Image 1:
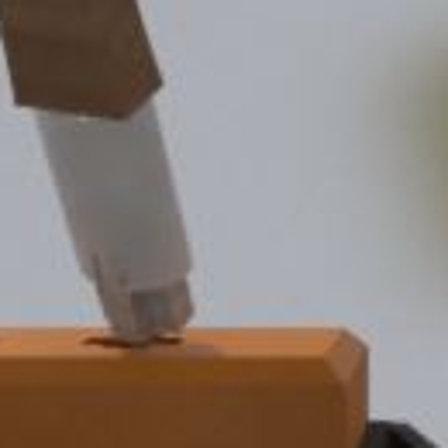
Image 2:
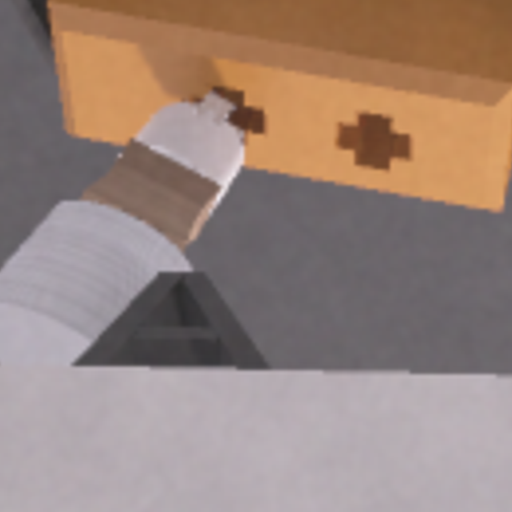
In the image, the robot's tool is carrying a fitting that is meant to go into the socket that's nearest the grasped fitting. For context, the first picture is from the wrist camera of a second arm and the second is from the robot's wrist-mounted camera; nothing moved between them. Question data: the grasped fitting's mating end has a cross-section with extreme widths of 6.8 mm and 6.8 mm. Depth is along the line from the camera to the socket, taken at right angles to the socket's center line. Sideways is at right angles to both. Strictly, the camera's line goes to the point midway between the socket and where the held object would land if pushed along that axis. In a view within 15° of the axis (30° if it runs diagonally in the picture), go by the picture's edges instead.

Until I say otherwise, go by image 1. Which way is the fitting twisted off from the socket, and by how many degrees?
Clockwise, 21.3°
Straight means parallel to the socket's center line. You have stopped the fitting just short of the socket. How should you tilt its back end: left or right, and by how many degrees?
Right, 9.9°
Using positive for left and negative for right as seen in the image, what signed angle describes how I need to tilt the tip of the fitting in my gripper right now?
9.9°
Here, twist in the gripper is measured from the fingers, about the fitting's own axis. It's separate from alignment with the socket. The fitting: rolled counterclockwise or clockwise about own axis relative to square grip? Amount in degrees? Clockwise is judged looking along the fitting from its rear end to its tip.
clockwise, 28.6°
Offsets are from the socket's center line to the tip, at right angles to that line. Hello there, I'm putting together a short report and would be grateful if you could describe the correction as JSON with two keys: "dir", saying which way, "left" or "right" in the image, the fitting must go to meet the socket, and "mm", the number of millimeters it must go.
{"dir": "left", "mm": 1.4}
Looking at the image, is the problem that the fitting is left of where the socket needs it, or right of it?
It's right of it.
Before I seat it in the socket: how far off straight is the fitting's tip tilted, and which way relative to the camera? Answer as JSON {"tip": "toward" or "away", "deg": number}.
{"tip": "away", "deg": 27.1}
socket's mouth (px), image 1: (134, 340)
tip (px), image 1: (150, 318)
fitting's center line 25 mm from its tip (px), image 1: (72, 29)
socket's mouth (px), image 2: (227, 115)
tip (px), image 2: (208, 125)
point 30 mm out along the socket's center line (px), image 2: (138, 345)
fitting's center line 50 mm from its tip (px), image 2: (72, 313)
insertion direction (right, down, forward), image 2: [0.14, -0.74, 0.66]
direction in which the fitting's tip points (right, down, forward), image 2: [0.02, -0.35, 0.94]
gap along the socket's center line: 0.0018 m
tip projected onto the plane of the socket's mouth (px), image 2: (213, 113)
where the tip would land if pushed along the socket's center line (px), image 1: (152, 340)
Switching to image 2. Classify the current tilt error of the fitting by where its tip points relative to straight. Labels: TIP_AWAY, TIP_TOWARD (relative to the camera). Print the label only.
TIP_AWAY
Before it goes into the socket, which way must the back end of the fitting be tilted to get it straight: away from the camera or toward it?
The back end must be tilted 28.4° away from the camera.
